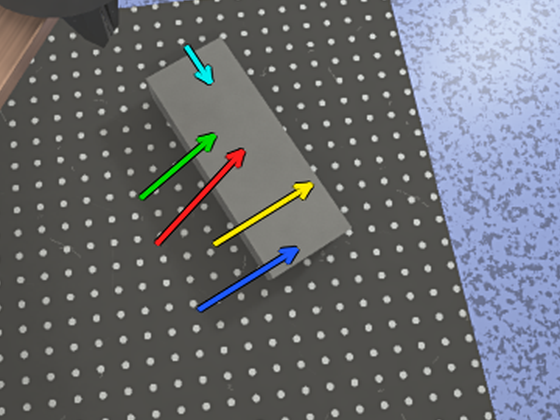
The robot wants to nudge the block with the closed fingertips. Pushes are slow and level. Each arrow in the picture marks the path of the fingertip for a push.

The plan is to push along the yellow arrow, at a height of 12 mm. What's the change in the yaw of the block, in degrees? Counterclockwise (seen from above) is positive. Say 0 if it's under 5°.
41
